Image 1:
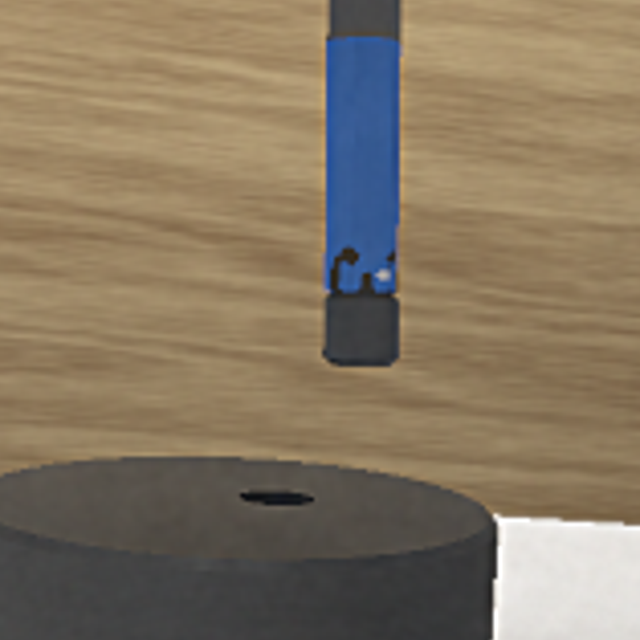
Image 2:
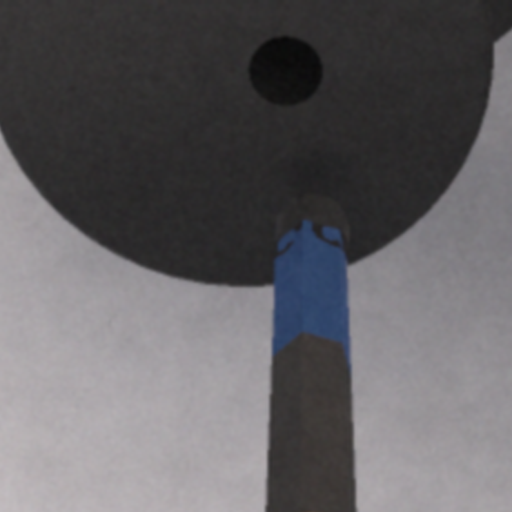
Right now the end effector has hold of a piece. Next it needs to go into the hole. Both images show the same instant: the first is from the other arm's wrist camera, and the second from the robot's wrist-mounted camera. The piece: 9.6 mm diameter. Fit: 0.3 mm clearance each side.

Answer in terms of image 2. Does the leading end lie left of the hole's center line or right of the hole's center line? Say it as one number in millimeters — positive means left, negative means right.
-4

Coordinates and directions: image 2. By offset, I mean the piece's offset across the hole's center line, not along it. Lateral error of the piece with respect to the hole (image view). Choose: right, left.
Right

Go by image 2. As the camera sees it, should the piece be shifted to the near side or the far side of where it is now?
the near side

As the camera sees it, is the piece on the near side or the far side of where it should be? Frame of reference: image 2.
the far side

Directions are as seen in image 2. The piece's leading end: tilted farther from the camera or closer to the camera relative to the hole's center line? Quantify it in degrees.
Farther, 5 degrees

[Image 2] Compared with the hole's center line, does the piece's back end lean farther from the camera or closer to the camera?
Closer
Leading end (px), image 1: (360, 365)
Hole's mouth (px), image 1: (276, 498)
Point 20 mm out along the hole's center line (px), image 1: (283, 349)
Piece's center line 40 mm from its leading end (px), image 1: (364, 46)
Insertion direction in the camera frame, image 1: [-0.05, 0.99, 0.15]
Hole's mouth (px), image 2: (285, 71)
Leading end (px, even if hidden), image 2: (311, 224)
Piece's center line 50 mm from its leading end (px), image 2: (311, 409)
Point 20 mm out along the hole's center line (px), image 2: (282, 137)
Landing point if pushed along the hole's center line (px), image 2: (313, 157)
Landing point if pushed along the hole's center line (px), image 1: (352, 514)

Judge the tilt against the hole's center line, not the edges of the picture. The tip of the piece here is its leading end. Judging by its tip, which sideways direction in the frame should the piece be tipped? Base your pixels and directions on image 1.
Left

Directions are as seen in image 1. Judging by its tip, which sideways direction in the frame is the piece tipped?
Right

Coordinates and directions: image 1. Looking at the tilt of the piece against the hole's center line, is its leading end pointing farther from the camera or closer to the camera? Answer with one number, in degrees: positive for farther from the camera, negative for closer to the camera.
-5
